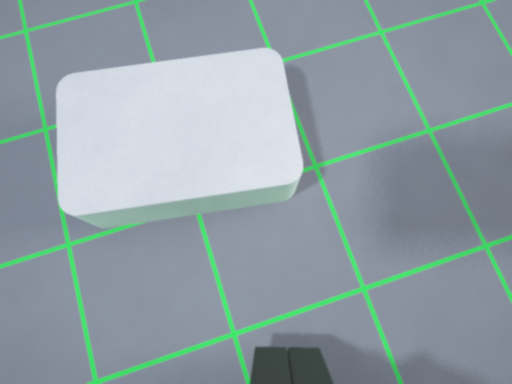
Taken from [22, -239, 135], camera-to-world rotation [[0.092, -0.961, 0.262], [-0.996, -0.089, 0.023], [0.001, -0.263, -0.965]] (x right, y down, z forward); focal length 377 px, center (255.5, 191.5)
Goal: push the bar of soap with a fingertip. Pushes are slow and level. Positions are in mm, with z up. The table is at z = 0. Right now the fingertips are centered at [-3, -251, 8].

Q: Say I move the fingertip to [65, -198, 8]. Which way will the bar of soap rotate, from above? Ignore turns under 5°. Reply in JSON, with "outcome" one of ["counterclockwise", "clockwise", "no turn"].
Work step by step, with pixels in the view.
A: The push goes from [286, 381] to [152, 159].
In the view, it goes mostly up.
The center of mass is at [182, 140].
The push's line passes left of the center of mass.
Pushing up, left of the center of mass, turns it clockwise.
Answer: {"outcome": "clockwise"}
